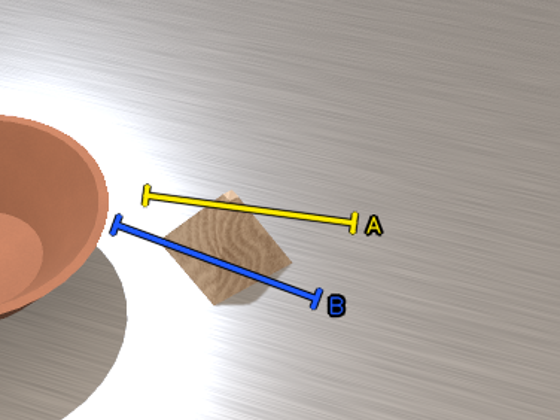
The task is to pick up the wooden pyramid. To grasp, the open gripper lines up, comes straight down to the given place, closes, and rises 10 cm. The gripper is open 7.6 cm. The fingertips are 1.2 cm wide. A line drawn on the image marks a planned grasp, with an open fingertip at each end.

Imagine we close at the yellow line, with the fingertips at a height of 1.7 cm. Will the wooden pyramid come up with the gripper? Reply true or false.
false
